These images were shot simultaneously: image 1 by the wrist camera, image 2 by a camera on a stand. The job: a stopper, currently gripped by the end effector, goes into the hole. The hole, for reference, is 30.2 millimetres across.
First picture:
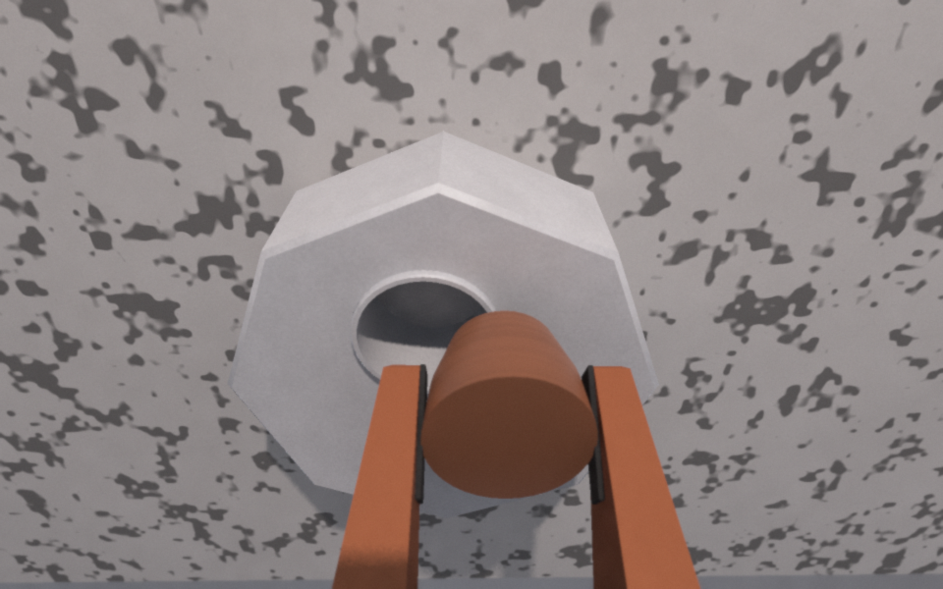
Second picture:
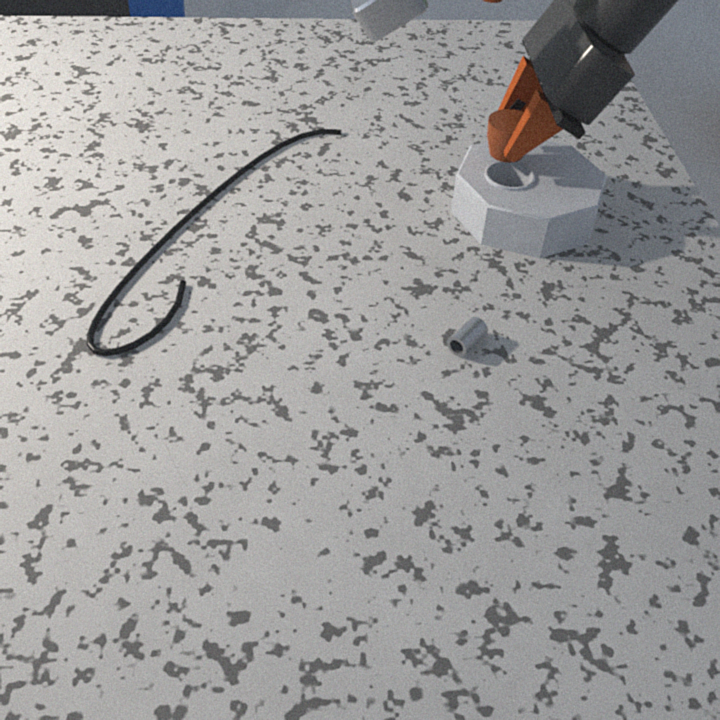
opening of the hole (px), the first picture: (426, 339)
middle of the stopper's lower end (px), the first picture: (502, 354)
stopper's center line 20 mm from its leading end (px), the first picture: (507, 425)
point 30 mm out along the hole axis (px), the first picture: (415, 445)
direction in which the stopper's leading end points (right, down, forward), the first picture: [0.00, -0.56, 0.83]
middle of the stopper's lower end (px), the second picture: (506, 153)
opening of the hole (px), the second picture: (509, 174)
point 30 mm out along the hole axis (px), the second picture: (517, 134)
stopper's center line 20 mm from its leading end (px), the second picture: (511, 126)
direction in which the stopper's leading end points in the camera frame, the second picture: [-0.05, 0.71, 0.70]
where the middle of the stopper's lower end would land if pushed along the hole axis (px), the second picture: (504, 160)
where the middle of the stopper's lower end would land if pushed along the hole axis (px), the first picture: (501, 338)
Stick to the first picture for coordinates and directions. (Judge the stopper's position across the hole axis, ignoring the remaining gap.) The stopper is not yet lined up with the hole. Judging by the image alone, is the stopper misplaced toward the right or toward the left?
Toward the right
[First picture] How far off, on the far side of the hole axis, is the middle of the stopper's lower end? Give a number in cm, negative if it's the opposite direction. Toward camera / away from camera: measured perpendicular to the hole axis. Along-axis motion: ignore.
-0.04
